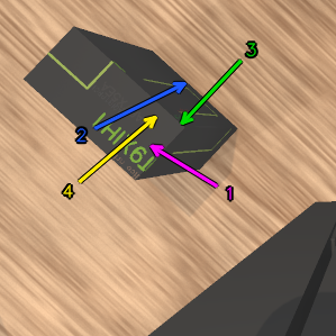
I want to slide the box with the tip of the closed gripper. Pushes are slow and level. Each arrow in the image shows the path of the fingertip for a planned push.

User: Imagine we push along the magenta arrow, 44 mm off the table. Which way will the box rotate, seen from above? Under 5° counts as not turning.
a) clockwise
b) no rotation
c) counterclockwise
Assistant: a
